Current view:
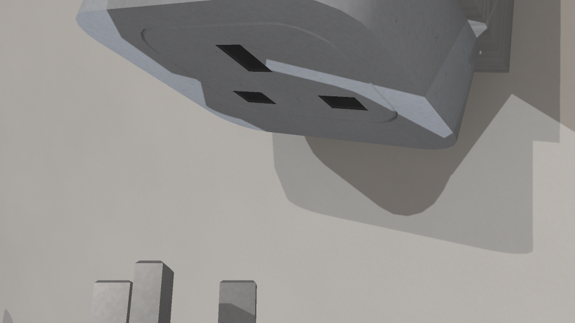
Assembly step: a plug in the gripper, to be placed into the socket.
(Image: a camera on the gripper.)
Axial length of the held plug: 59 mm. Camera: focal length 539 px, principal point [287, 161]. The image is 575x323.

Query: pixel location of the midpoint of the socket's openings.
[269, 78]

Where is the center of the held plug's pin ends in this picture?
[166, 272]

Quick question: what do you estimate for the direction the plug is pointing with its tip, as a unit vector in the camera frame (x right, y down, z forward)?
[0.00, -0.93, 0.36]

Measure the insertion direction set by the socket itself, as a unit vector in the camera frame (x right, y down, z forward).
[0.30, -0.93, 0.20]

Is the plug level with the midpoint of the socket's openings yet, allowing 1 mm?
No

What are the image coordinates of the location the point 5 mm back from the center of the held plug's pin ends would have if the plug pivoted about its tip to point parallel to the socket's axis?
[155, 303]

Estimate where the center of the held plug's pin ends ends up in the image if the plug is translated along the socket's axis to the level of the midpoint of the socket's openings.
[240, 60]

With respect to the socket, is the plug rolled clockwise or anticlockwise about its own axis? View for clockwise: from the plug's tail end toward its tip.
Clockwise

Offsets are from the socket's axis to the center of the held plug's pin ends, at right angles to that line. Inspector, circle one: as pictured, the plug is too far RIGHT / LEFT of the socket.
Left

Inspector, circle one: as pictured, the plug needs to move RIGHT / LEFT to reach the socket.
Right

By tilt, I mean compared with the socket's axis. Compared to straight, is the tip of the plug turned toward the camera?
No

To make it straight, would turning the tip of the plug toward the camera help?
Yes

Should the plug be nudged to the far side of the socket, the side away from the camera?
Yes

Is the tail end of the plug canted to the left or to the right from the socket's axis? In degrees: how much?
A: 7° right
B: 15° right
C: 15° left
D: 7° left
B

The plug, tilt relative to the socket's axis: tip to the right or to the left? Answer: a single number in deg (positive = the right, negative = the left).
-15
